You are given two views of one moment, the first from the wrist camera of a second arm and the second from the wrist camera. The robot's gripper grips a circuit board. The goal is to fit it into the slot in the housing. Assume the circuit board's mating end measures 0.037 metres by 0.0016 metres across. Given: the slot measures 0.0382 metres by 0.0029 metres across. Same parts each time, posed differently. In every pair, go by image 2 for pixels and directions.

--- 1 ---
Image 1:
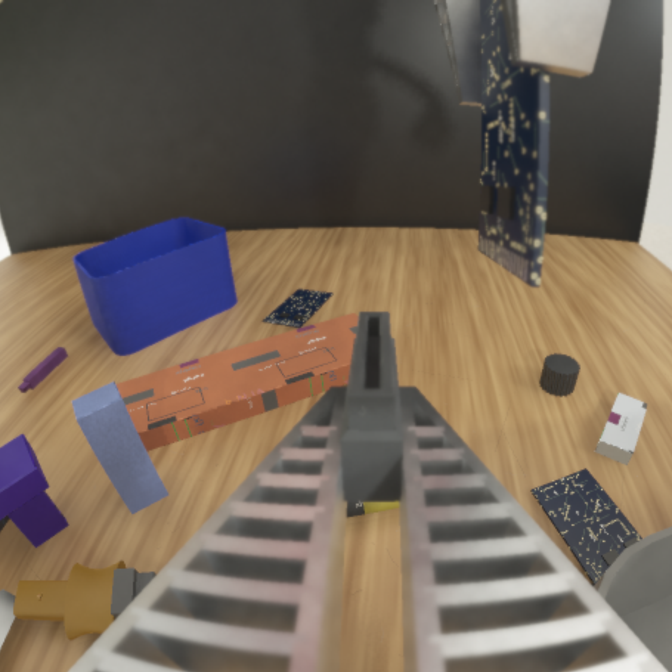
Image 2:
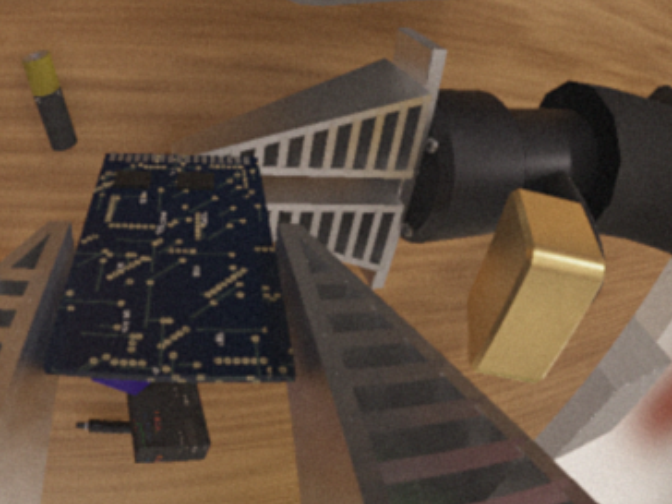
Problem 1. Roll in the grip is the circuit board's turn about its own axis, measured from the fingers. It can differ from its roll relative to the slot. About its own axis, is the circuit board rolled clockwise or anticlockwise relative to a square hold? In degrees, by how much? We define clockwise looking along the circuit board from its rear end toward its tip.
0°
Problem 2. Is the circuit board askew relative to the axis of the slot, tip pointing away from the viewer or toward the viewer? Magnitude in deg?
0°
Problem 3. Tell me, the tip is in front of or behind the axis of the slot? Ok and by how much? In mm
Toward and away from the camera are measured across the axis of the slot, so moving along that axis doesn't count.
In front, 26.4 mm
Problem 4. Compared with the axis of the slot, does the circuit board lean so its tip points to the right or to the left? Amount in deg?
Right, 1°
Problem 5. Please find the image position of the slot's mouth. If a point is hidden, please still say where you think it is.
(180, 207)

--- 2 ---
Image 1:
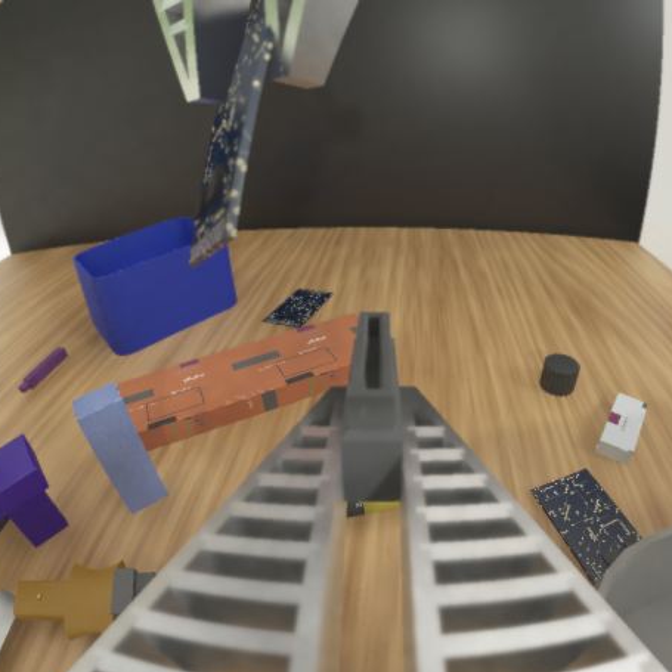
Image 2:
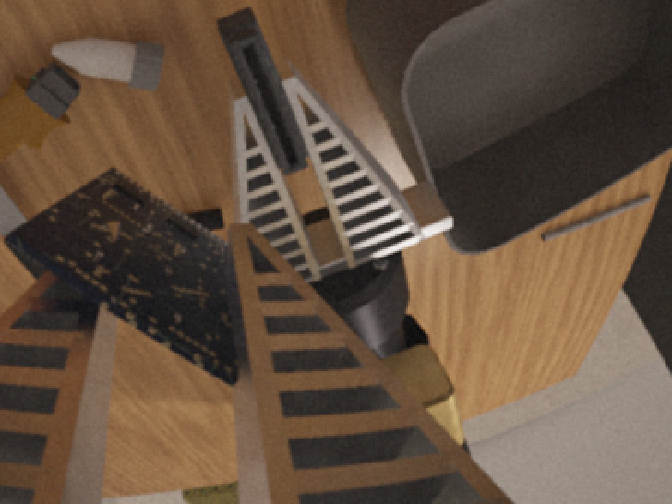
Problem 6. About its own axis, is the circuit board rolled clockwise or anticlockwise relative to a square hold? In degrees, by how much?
Clockwise, 33°
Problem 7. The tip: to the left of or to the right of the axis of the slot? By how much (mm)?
Left, 28.9 mm
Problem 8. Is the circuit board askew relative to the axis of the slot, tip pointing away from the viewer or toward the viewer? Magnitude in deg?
Away, 23°
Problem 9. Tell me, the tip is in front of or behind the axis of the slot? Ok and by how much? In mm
Behind, 14.2 mm
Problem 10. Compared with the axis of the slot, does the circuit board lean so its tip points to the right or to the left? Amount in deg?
Right, 1°
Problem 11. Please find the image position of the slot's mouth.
(272, 110)

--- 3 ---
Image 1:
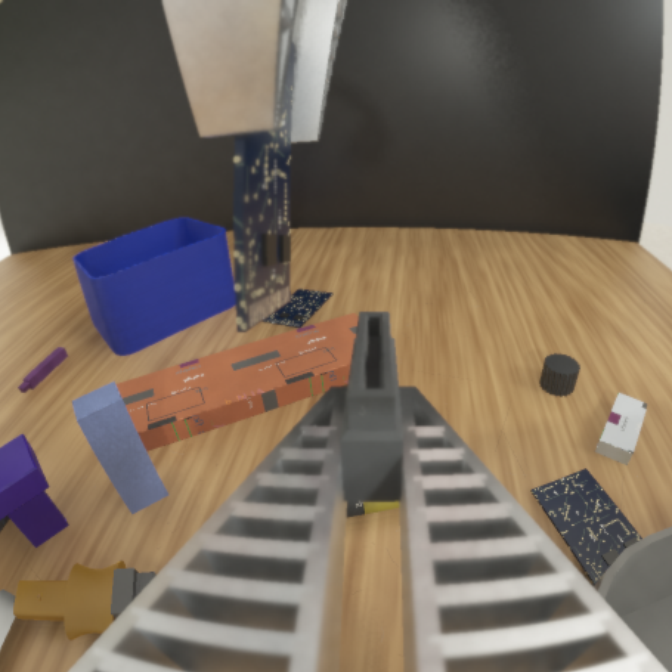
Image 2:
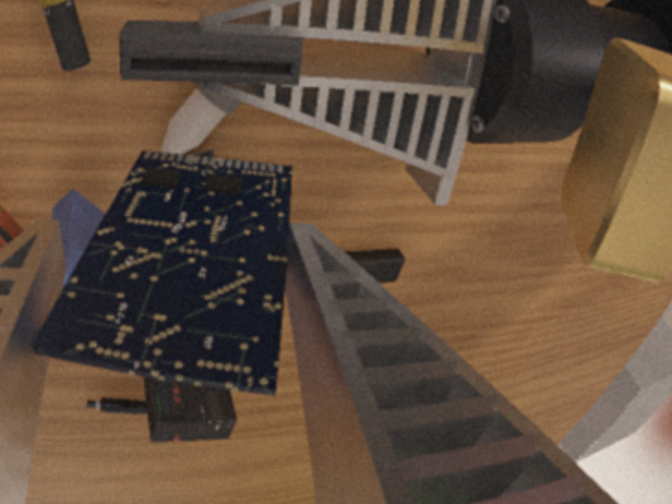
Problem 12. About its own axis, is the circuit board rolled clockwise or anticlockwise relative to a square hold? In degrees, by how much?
0°
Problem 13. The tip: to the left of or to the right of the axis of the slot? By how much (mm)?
Right, 0.7 mm
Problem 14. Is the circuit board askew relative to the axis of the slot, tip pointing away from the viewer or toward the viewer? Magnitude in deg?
Away, 1°
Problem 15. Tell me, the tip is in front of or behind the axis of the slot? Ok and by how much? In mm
Behind, 21.1 mm
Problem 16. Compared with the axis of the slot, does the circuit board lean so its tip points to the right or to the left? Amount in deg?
Right, 9°
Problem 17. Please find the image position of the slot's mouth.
(210, 67)

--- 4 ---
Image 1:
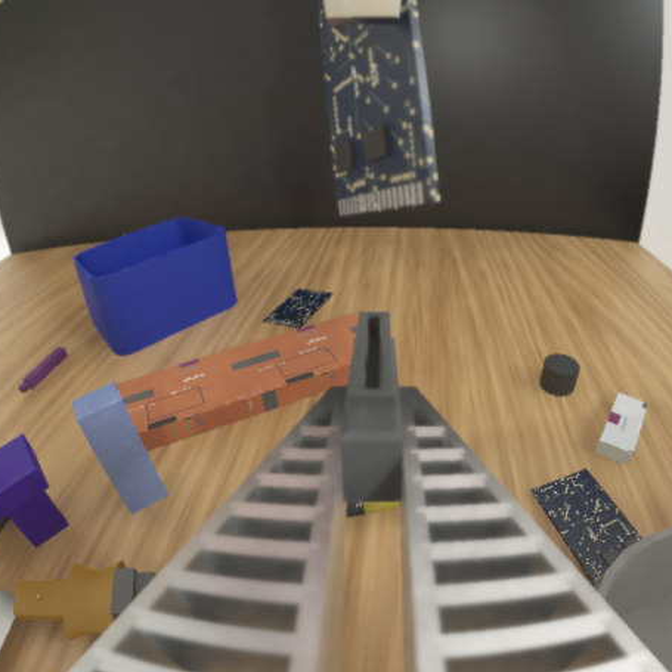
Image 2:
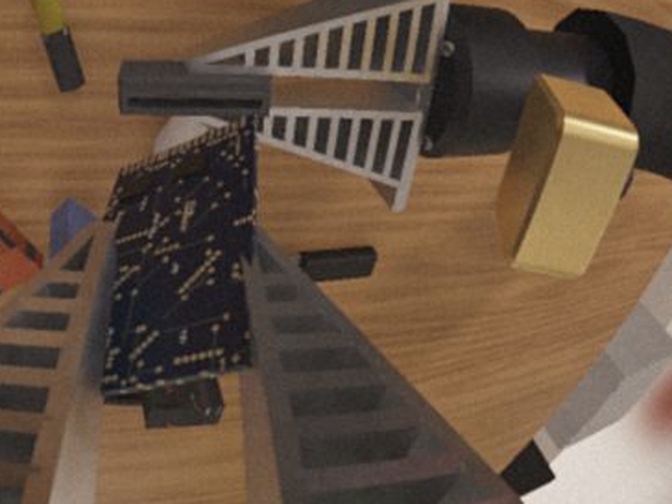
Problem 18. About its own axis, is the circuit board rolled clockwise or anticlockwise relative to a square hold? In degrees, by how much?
Anticlockwise, 30°
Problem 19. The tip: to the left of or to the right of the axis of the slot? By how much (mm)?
Left, 2.7 mm
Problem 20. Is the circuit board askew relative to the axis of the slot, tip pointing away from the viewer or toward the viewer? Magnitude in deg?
Toward, 5°
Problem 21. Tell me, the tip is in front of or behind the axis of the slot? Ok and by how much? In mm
In front, 1.5 mm
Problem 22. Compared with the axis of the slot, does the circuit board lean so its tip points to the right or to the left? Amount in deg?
Right, 7°
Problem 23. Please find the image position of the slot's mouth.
(195, 104)

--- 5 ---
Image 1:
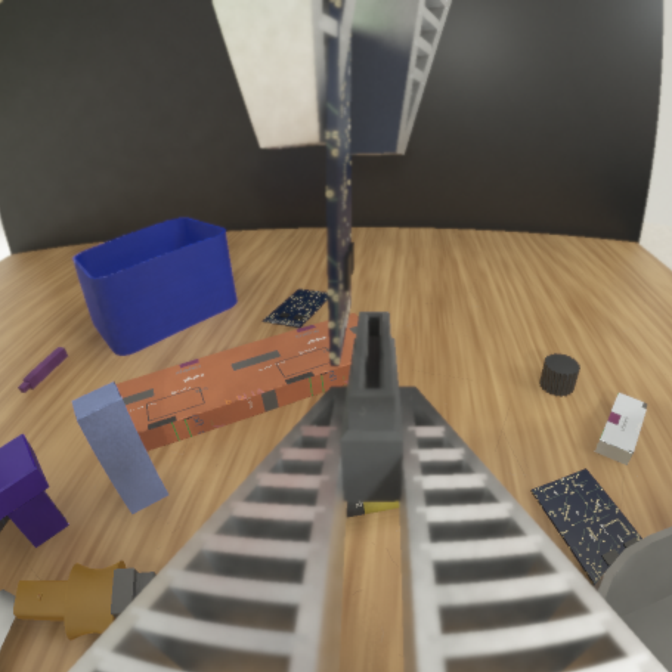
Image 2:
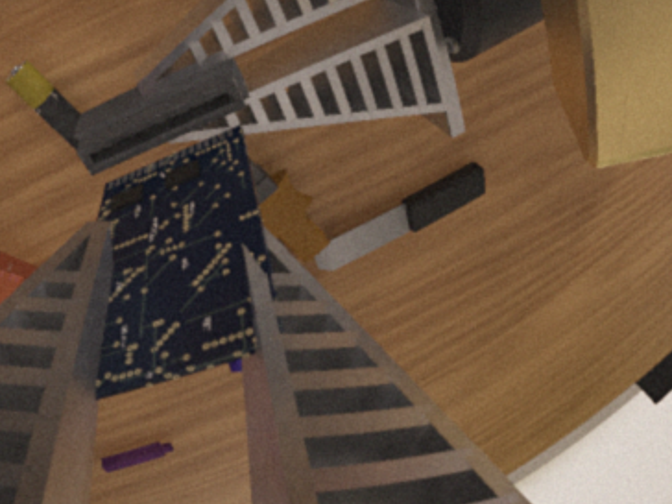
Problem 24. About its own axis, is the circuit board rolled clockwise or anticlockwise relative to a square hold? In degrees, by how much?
Anticlockwise, 27°
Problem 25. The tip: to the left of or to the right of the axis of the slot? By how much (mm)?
Right, 3.3 mm
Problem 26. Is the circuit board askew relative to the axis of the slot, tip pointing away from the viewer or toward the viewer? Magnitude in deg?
0°
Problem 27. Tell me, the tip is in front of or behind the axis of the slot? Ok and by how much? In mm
Behind, 5.3 mm
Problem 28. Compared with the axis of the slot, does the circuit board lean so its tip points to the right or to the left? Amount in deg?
Right, 1°
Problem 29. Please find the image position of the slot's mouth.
(159, 130)
